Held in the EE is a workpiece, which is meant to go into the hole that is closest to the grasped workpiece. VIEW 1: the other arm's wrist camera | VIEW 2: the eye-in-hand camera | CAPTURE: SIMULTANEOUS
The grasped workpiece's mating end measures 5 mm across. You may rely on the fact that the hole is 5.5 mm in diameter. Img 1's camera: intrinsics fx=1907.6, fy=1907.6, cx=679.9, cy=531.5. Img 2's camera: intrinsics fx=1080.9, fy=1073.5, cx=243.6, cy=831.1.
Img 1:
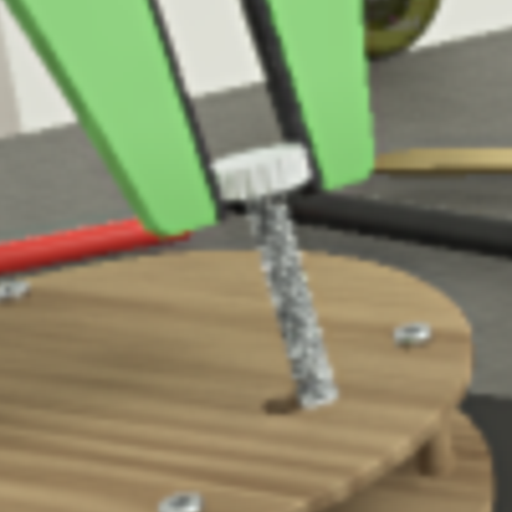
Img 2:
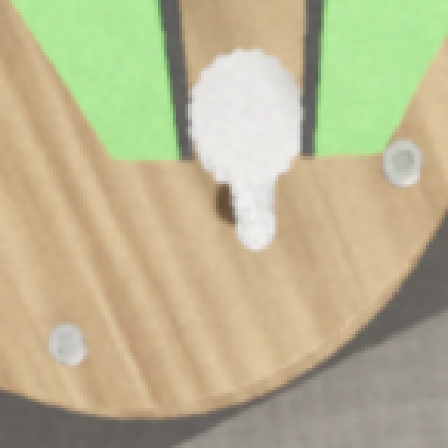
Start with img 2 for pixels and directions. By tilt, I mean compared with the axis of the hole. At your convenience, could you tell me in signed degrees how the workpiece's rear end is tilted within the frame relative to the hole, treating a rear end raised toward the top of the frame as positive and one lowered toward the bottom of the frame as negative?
+8°
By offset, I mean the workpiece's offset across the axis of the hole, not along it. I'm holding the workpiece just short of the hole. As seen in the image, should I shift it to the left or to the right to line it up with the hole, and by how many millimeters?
To the left, 3 mm
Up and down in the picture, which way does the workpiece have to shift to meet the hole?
Up
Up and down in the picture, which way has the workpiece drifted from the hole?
Down
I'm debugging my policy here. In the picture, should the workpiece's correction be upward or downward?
Upward
